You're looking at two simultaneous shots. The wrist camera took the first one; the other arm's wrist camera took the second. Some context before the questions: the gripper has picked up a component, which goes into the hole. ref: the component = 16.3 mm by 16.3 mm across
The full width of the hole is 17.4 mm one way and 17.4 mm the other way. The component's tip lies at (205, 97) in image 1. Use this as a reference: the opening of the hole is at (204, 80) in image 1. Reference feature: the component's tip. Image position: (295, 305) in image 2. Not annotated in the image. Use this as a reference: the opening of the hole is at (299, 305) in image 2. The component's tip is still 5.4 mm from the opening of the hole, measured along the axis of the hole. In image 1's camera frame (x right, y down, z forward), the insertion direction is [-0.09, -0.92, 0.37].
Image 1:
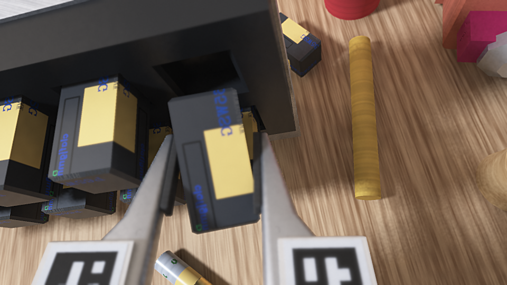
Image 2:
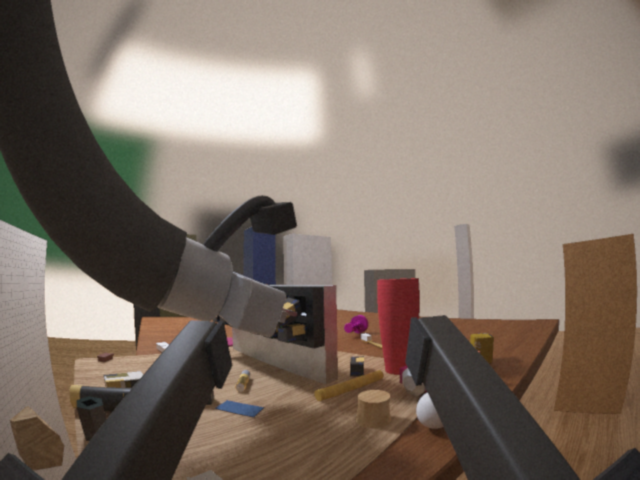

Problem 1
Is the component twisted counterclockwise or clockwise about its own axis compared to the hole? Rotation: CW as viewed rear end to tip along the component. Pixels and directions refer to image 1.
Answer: Clockwise

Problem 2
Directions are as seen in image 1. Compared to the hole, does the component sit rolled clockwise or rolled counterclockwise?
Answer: Clockwise

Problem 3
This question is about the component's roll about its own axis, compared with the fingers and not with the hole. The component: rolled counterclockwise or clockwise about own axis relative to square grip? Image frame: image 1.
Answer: Clockwise

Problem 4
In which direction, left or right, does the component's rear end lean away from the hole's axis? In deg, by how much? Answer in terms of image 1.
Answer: Right, 8°

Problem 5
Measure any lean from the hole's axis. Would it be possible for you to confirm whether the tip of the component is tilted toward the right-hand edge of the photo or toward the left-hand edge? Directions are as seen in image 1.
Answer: It is tilted toward the left-hand edge.

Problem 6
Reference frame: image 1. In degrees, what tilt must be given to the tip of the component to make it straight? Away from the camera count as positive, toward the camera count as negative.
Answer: +21°
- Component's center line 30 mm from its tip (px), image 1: (226, 210)
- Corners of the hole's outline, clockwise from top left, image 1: (159, 68), (226, 53), (244, 90), (187, 101)
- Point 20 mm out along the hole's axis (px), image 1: (207, 150)
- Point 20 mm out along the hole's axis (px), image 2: (284, 306)
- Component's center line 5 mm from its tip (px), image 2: (292, 307)
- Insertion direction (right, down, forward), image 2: [0.70, 0.08, 0.71]
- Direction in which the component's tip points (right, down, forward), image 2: [0.63, -0.30, 0.72]
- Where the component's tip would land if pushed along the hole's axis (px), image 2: (299, 305)
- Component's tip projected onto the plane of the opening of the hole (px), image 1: (204, 79)
